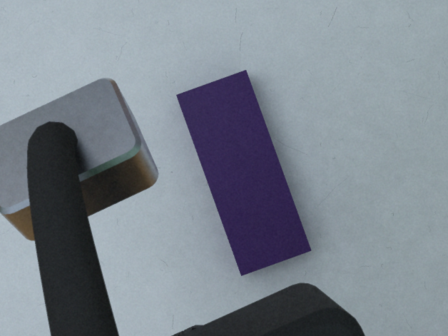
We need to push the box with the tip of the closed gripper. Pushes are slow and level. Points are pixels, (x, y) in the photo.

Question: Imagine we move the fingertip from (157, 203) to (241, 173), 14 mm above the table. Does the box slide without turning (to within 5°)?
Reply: Yes.
